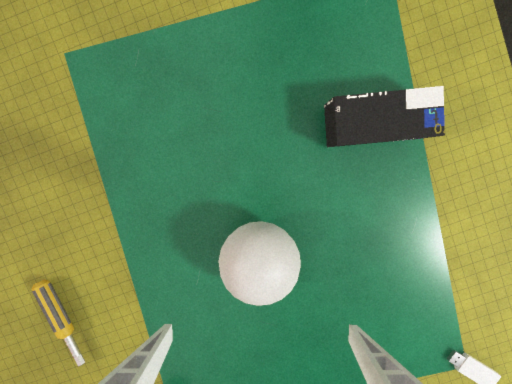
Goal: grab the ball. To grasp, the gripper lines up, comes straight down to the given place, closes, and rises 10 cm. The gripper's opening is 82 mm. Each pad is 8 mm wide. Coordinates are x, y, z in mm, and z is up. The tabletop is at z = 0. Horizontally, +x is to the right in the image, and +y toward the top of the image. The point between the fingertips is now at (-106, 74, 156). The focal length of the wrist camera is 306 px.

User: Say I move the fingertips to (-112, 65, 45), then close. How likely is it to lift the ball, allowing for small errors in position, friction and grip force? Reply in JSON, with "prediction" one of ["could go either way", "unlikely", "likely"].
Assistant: {"prediction": "likely"}

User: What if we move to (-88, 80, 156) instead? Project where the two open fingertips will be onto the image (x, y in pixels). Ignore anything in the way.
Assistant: (212, 319) and (390, 319)

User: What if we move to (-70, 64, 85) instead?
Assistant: (254, 288) and (371, 289)
